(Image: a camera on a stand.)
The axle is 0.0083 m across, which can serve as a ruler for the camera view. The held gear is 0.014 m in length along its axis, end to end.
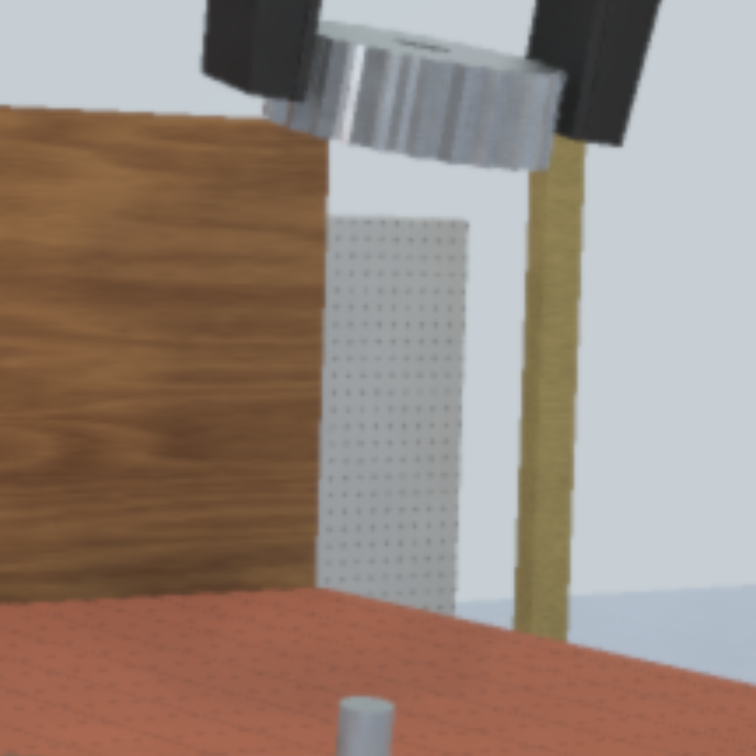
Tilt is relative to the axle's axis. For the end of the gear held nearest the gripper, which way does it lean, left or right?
right
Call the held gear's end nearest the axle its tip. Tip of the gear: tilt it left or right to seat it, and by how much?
Right by 5°
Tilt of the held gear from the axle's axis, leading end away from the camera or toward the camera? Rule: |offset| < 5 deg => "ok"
ok
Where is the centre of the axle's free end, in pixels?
(367, 704)
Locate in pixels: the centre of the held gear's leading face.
(405, 140)
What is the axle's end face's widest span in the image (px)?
55 px
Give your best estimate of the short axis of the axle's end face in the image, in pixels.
15 px
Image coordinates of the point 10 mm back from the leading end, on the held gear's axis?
(417, 73)
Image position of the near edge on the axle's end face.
(366, 712)
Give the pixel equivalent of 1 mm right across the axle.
6.6
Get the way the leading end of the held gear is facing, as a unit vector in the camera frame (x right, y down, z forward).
[-0.19, 0.97, 0.18]
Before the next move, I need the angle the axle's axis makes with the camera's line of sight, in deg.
74 deg
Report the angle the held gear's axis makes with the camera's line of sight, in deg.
84 deg
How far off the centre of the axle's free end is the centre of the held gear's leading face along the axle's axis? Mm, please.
86 mm
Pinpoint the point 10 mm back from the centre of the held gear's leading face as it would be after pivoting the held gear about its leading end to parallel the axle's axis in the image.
(411, 72)
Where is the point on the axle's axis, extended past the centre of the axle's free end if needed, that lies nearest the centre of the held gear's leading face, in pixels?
(414, 143)
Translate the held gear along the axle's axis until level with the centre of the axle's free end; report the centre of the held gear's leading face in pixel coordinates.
(358, 698)
